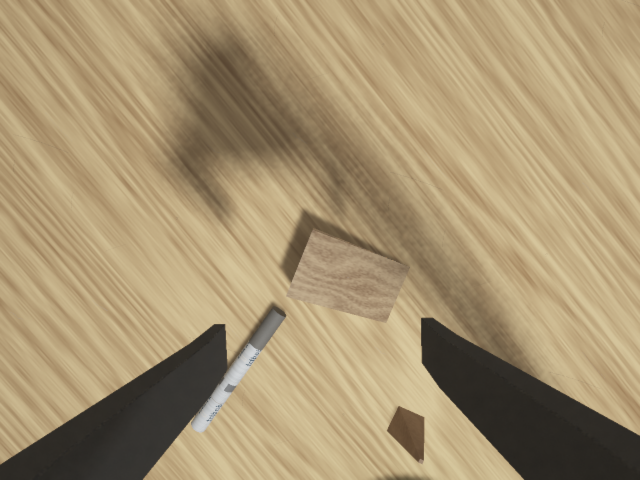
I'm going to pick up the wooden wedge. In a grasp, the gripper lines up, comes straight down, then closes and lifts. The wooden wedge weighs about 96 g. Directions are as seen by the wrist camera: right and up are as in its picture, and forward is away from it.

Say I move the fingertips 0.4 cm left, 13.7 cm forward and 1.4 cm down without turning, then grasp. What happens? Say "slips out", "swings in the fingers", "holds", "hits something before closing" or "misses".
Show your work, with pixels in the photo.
Open fingertips: (266, 311) and (369, 308)
Their height above the table: 3.2 cm
Way in: clear.
The fingers overlap it by 1.1 cm from their tips.
They meet a corner or a slope.
That's too steep for friction to hold.
Answer: slips out

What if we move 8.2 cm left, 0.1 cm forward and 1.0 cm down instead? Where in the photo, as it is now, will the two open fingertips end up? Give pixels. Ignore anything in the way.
(53, 366) and (247, 360)

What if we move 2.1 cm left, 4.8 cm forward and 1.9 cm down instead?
(215, 351) and (363, 347)

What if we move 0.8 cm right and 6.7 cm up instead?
(242, 204) and (437, 198)

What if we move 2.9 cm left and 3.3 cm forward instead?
(192, 327) and (352, 322)

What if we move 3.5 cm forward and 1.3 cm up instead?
(244, 304) and (402, 299)

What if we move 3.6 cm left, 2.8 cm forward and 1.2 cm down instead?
(174, 351) and (339, 346)

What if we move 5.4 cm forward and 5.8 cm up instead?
(250, 227) and (394, 222)

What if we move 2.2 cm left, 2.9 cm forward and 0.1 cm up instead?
(201, 327) and (364, 322)
